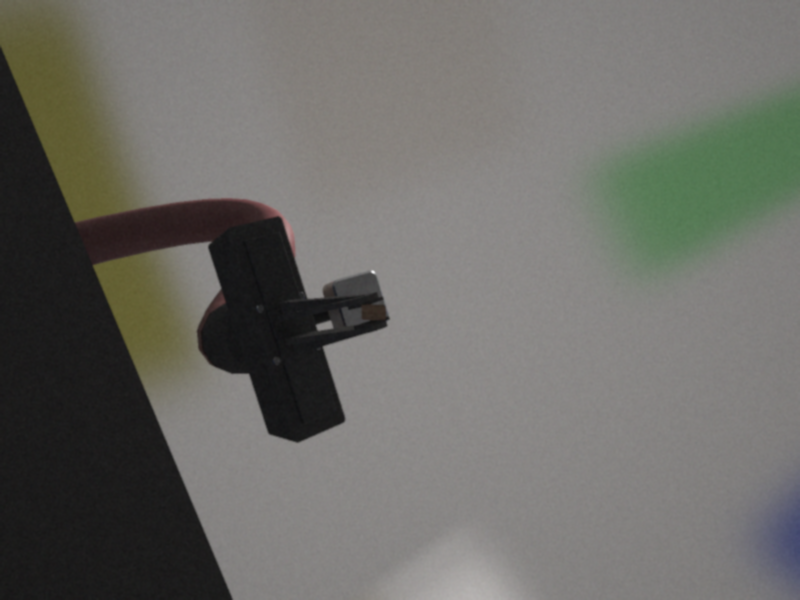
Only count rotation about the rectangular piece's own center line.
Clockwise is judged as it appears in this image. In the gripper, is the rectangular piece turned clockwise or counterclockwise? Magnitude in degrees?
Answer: clockwise, 17°

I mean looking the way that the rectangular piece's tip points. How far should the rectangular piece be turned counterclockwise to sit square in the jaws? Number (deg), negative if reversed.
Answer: -17

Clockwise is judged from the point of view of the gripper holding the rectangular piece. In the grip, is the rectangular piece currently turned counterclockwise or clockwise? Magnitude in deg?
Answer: counterclockwise, 17°

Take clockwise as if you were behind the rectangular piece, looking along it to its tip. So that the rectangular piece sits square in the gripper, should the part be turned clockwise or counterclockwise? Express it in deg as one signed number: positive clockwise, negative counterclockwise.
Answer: 17
